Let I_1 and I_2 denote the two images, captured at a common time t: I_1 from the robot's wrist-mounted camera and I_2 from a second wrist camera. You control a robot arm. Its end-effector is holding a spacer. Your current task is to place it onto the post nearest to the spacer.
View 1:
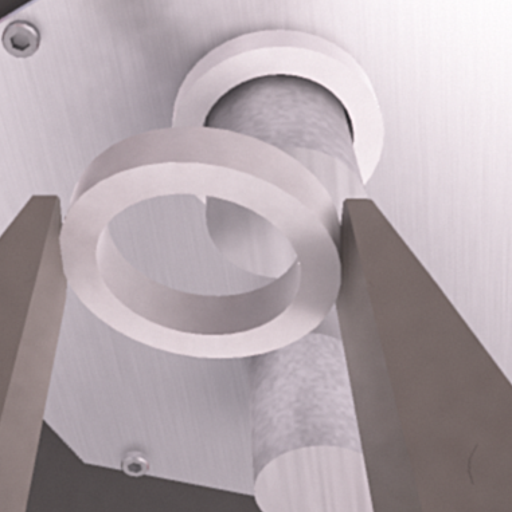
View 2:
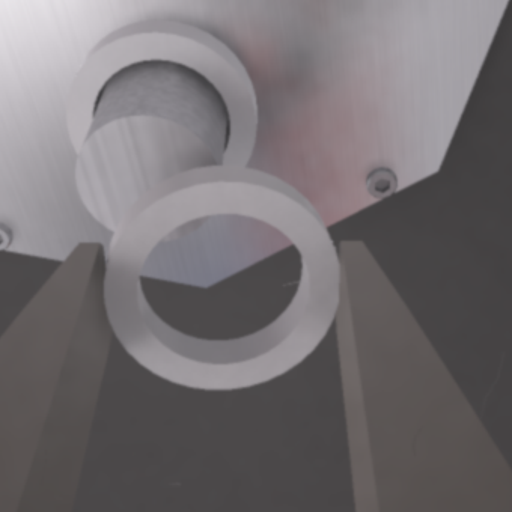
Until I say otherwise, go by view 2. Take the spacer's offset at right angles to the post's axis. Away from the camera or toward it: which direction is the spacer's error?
Away from the camera.

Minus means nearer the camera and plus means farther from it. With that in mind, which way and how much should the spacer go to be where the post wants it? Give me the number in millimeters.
-5 mm

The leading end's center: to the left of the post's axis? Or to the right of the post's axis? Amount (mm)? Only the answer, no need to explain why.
Right, 14 mm

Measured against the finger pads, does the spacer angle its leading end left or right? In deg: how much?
Left, 7°

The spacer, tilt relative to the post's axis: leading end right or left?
Left

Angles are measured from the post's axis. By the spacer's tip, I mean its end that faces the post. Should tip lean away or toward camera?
toward

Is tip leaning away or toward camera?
away
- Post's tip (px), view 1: (286, 215)
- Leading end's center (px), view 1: (203, 230)
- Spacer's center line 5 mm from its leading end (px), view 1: (198, 258)
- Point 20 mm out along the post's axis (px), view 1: (298, 307)
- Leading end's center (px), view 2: (221, 271)
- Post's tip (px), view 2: (148, 182)
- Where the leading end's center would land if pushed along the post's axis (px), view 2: (225, 222)
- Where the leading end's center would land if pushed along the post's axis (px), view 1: (203, 170)

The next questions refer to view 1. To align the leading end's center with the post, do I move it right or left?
Right

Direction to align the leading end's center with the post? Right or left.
Right
